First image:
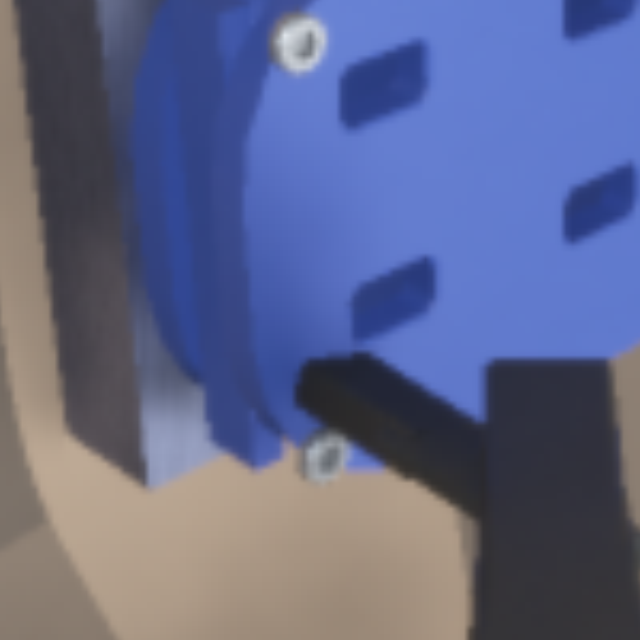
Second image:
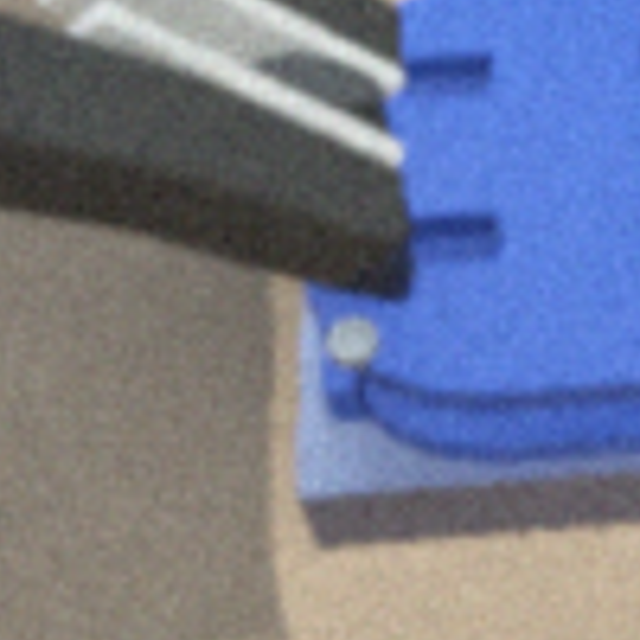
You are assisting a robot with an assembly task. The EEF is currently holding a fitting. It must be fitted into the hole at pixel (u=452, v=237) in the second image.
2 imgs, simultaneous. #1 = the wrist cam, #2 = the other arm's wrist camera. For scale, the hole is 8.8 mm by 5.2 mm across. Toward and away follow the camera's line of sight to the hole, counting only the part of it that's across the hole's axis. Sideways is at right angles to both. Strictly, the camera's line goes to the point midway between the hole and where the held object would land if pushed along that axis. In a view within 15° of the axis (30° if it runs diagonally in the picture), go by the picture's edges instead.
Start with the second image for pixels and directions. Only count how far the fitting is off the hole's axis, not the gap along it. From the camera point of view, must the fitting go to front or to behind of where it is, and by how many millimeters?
To behind, 2.8 mm
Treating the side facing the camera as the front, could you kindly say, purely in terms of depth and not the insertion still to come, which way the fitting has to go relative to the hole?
Toward the back
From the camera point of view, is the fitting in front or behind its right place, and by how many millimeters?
In front, 2.8 mm
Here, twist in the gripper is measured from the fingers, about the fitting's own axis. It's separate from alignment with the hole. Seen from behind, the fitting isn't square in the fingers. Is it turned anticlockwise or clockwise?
clockwise
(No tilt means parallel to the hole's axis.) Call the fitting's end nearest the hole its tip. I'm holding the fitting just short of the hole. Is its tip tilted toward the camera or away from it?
Away from the camera.
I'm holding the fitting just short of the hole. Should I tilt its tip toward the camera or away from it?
Toward the camera.
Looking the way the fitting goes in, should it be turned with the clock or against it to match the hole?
Against it
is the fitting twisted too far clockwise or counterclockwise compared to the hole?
clockwise
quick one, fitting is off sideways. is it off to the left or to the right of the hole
to the left
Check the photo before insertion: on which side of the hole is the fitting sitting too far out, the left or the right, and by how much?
The left, 7.7 mm
